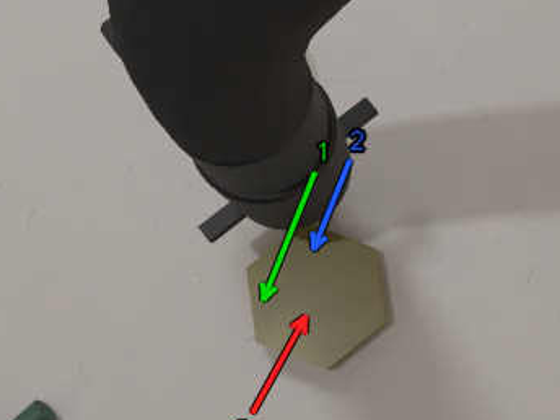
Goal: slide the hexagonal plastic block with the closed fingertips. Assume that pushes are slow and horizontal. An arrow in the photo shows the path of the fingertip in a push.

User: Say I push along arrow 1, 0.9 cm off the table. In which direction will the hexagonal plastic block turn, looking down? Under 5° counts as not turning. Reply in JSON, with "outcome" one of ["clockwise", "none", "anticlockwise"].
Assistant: {"outcome": "anticlockwise"}

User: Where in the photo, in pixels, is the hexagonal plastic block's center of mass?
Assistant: [318, 296]

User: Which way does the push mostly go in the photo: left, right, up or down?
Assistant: down

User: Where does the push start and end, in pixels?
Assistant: From [314, 173] to [263, 298]
